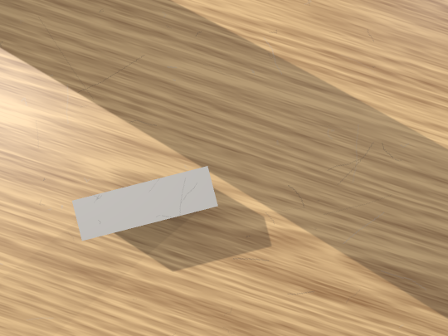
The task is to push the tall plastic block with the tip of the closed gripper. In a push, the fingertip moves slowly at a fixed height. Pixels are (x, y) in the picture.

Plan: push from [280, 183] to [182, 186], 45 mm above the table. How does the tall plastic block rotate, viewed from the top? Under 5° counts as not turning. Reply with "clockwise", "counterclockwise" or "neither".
counterclockwise

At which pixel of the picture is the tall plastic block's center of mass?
[149, 203]

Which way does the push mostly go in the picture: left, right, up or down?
left
